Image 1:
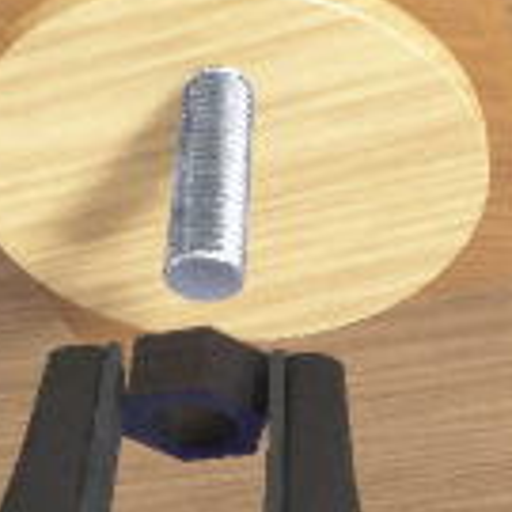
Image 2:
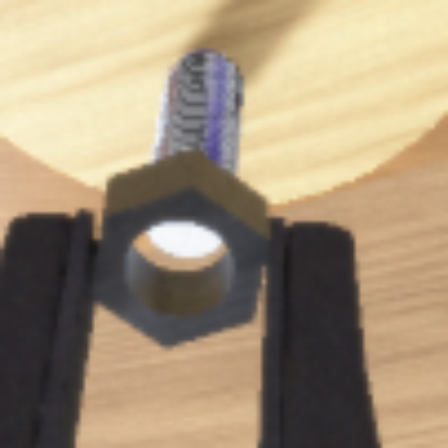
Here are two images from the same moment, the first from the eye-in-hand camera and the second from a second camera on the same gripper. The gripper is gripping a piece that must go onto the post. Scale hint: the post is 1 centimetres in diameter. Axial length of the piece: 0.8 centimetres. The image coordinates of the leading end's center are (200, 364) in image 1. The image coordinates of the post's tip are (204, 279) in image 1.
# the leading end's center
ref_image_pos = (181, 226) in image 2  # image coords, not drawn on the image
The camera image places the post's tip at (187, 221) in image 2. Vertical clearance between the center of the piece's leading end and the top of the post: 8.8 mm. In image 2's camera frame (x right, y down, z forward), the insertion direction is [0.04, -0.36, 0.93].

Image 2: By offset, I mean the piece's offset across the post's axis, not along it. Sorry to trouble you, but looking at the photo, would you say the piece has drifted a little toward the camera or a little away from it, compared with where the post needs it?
toward
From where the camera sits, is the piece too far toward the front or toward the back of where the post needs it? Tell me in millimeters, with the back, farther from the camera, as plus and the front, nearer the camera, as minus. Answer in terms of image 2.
-4.9 mm
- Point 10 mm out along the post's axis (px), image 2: (180, 274)
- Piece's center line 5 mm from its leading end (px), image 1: (195, 400)
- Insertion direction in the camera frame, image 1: [0.04, -0.70, 0.71]
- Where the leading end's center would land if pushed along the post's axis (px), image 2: (187, 181)
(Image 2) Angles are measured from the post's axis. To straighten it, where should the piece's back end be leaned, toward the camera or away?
It should be leaned away from the camera.
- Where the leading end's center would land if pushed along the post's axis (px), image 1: (204, 304)
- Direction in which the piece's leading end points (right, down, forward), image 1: [0.08, -0.73, 0.67]
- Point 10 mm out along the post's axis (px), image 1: (198, 348)
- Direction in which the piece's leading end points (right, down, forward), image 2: [0.00, -0.32, 0.95]
